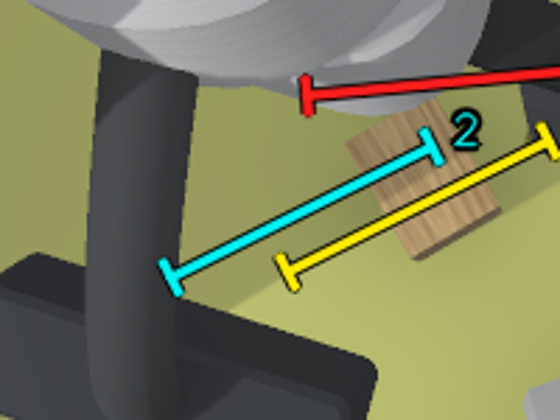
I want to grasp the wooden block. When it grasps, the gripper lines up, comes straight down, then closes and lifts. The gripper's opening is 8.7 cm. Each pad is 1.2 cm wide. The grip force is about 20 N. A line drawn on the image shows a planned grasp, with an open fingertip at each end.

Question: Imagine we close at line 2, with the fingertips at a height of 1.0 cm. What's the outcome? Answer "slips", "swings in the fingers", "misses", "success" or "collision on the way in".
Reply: collision on the way in
